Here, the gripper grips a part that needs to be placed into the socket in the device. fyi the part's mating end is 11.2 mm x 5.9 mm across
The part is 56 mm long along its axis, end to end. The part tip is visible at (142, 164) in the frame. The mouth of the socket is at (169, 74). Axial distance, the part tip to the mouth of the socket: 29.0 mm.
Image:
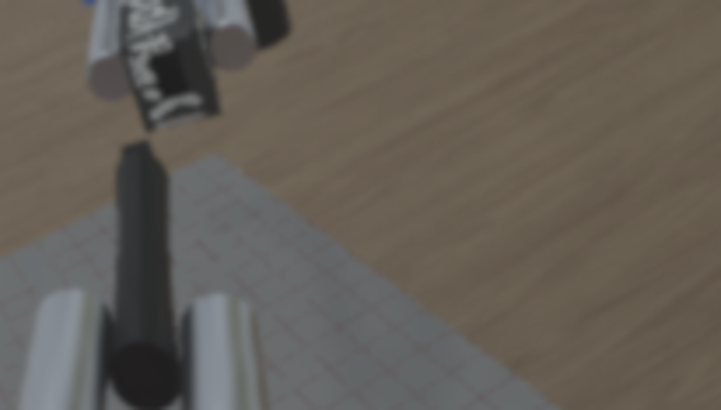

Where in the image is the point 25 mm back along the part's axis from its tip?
(143, 242)
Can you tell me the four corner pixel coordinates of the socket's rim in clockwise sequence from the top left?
(148, 55), (176, 48), (189, 94), (162, 101)
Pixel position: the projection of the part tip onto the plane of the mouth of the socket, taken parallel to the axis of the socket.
(143, 101)
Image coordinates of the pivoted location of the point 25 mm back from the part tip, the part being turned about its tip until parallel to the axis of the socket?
(141, 234)
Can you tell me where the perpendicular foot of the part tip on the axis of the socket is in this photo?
(171, 134)
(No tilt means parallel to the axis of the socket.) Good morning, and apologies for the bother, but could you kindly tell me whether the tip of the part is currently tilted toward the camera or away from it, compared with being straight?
Toward
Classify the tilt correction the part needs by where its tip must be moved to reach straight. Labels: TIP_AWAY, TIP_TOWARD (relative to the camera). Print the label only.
TIP_AWAY
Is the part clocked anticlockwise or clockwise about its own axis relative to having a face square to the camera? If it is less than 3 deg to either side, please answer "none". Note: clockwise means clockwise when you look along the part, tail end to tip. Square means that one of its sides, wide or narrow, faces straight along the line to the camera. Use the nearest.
Anticlockwise
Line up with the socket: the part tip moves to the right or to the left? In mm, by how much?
Right, 5.9 mm
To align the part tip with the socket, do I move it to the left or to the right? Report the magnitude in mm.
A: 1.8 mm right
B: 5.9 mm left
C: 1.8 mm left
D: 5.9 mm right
D
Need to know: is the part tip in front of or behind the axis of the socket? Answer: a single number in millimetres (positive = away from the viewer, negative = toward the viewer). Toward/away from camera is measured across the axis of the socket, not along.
6.6
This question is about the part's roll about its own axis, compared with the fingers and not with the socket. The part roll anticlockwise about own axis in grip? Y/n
Yes
